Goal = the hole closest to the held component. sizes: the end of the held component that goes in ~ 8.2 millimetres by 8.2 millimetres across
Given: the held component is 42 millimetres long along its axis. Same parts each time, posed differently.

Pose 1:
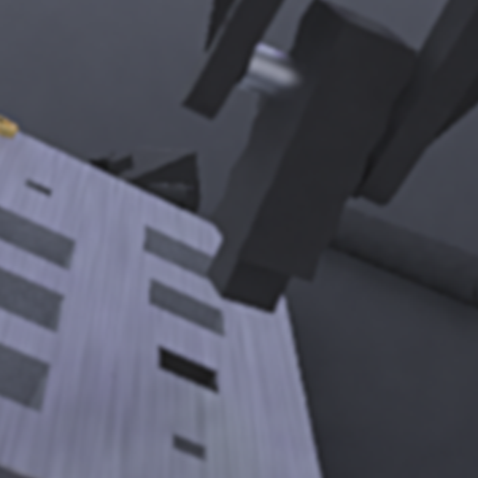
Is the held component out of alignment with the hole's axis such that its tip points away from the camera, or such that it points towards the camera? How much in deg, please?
away, 1°
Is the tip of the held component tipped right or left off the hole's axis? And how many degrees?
right, 4°
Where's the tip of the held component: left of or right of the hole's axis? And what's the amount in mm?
right, 1.1 mm
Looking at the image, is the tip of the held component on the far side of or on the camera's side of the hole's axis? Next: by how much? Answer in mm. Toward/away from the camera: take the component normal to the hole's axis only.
far side, 7.9 mm
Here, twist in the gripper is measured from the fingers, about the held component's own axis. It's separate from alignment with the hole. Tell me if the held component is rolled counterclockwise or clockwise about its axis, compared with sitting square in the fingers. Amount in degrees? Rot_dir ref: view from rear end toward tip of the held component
counterclockwise, 13°
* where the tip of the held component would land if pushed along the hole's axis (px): (204, 356)

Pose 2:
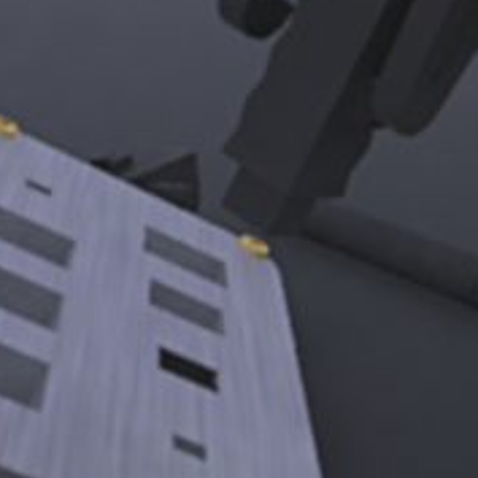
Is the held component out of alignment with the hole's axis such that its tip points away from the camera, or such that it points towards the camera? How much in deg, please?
away, 2°
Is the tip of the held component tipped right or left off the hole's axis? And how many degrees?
right, 2°
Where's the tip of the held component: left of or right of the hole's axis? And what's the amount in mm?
left, 1.3 mm
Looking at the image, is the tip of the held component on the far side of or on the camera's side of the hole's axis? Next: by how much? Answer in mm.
far side, 4.0 mm
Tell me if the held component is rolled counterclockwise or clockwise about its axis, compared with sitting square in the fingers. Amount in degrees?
0°
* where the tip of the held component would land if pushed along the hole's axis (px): (184, 356)

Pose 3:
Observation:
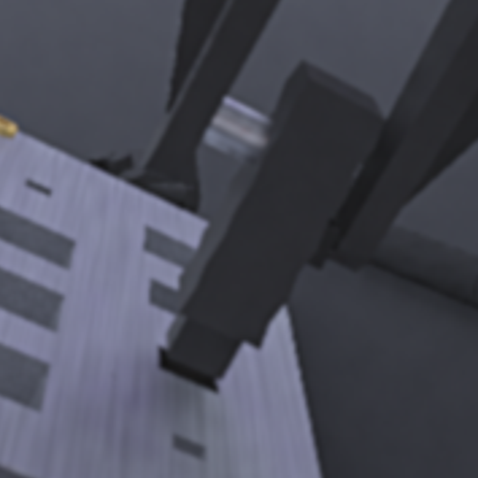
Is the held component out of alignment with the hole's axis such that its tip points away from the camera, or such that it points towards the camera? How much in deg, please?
0°
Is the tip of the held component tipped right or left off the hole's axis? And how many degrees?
0°
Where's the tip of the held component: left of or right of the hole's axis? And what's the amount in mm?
left, 0.2 mm
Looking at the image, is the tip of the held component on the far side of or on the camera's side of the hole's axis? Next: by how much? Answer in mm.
0.0 mm
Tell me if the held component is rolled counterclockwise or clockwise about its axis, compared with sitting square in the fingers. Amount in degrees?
0°
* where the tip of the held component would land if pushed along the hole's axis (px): (187, 368)

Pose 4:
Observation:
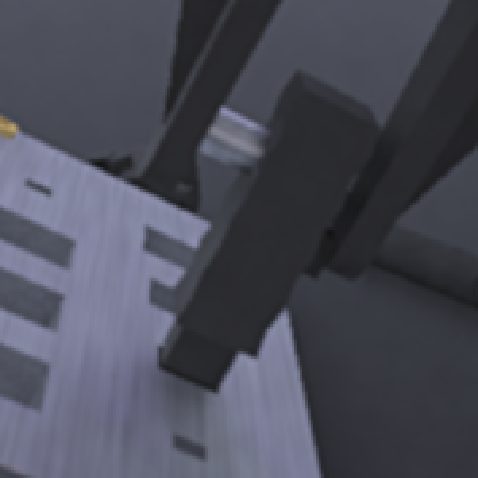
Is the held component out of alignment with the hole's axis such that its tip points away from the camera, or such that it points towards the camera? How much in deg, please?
0°
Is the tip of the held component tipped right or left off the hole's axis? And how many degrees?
0°
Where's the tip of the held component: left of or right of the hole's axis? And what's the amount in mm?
0.0 mm
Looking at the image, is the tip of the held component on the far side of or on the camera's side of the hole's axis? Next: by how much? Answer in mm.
0.0 mm
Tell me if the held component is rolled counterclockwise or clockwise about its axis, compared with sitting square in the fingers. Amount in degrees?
0°
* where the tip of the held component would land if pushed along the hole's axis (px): (188, 369)

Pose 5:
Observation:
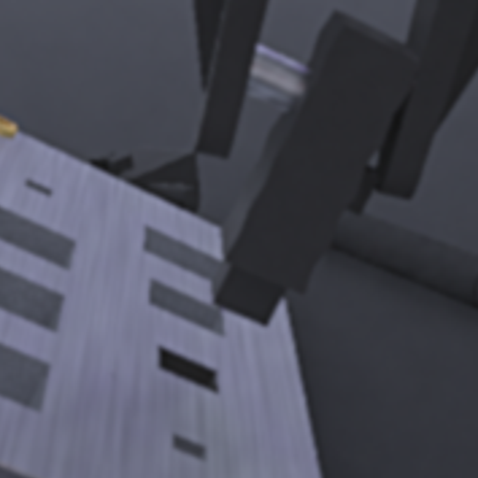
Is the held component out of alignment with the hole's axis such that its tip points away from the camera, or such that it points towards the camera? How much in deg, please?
0°
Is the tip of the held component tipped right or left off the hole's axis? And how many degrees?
right, 2°
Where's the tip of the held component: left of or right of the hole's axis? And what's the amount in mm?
right, 1.7 mm
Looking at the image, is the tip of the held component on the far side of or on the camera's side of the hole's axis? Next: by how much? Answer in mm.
far side, 4.4 mm
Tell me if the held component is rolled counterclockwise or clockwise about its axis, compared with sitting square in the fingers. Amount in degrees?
0°
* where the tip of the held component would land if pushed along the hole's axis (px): (204, 366)

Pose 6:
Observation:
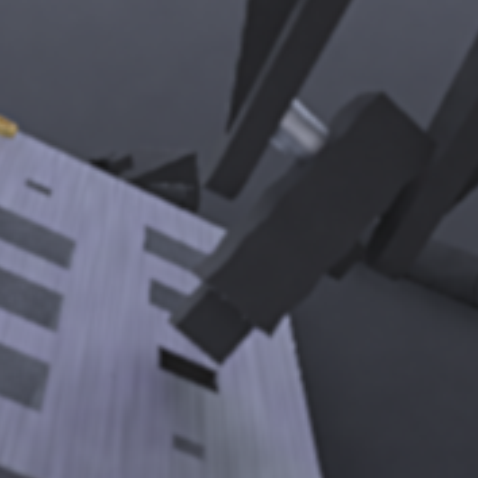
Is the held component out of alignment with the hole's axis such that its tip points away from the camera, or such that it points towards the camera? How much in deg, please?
towards, 17°
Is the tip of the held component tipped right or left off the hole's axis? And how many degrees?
left, 13°
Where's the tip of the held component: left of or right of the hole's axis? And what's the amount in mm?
left, 1.1 mm
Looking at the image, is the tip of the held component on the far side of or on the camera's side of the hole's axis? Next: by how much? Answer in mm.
far side, 1.0 mm
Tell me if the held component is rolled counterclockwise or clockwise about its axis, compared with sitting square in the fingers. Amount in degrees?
0°
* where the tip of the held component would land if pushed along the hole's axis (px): (181, 363)

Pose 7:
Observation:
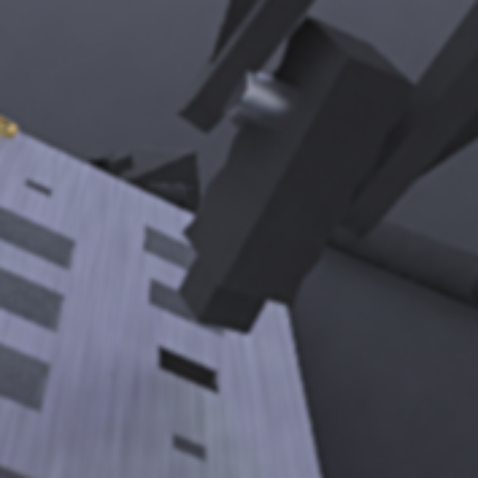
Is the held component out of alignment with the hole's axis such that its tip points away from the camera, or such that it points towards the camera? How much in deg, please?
away, 3°
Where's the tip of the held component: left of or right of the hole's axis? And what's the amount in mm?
left, 0.8 mm
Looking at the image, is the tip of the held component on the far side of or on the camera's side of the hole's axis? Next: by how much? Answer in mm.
far side, 3.9 mm
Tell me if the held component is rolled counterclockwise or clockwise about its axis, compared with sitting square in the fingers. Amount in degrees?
counterclockwise, 23°
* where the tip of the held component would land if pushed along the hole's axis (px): (187, 358)

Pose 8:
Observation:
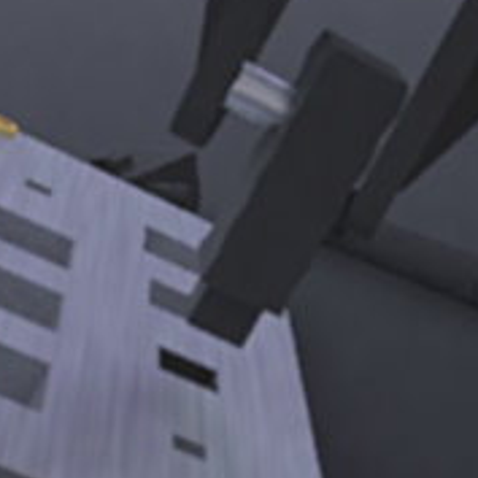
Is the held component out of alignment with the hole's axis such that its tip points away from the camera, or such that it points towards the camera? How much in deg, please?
0°
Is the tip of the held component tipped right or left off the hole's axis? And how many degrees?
left, 1°
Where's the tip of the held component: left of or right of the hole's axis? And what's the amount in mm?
right, 0.1 mm
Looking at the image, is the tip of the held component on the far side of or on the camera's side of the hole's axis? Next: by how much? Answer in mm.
0.0 mm
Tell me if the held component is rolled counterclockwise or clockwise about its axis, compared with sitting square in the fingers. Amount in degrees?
counterclockwise, 14°
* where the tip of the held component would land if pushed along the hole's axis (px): (188, 369)
